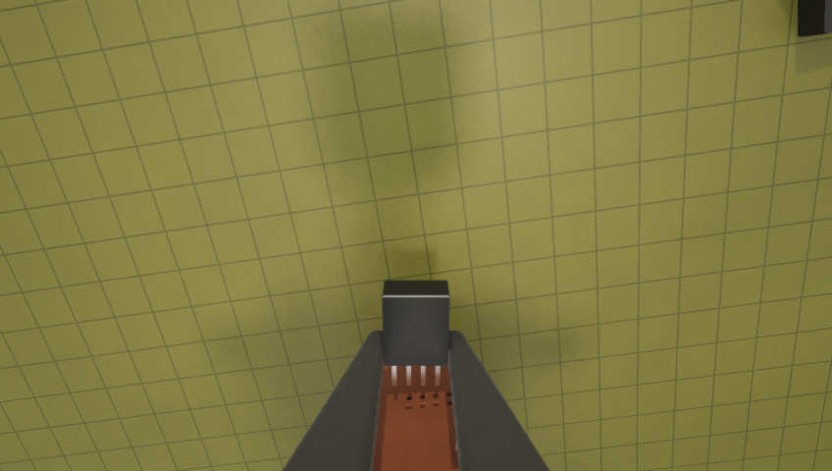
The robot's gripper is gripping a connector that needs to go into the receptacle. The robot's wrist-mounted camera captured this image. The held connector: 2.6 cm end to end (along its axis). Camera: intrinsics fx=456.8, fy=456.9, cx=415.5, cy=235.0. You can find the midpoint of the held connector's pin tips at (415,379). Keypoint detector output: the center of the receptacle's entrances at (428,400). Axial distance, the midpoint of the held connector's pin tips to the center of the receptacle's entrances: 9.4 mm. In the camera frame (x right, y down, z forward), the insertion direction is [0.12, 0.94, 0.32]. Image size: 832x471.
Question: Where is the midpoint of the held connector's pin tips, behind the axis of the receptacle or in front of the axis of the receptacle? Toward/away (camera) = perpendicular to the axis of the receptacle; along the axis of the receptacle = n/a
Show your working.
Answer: Leading end at (415,379), receptacle at (428,400)
Gap along the axis ≈ 9.4 mm
Pushed straight in, it lands at (420,410)
Its miss has a component of 8.6 px toward the viewer
Scale that way ≈ 2.61 px/mm
Offset = 8.6 / 2.61 = 3.3 mm
So: In front
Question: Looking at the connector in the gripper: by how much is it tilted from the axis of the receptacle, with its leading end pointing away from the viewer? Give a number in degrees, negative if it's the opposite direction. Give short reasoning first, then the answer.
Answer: If it were straight, the connector would be seen about 54° from end-on
It's seen about 51° from end-on
Its tail end leans 54 - 51 = 3° toward the viewer, so its leading end points away from the viewer
So: 3
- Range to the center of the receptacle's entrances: 12.7 cm
